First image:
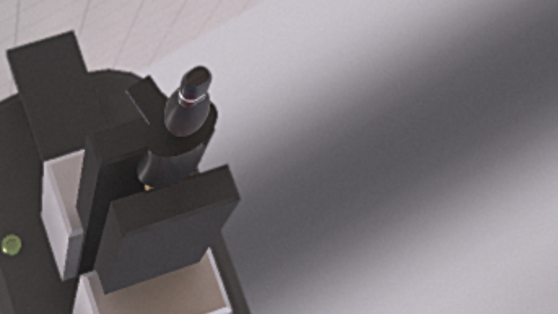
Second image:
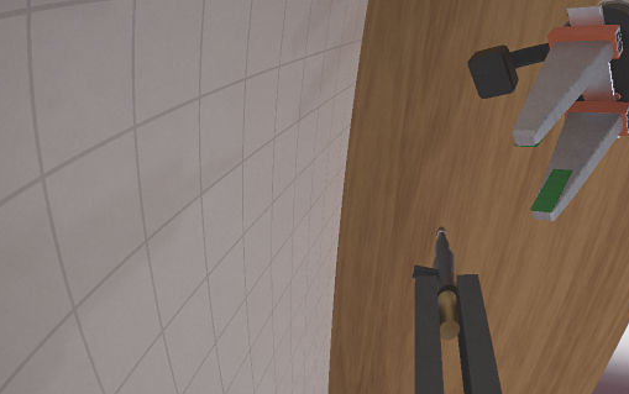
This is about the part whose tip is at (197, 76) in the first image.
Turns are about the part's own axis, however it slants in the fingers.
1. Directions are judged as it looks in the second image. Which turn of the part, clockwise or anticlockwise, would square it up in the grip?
anticlockwise
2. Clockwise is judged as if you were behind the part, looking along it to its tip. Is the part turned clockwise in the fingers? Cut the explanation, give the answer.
yes
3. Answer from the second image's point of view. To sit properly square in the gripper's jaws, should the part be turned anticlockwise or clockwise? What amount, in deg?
15.0° anticlockwise
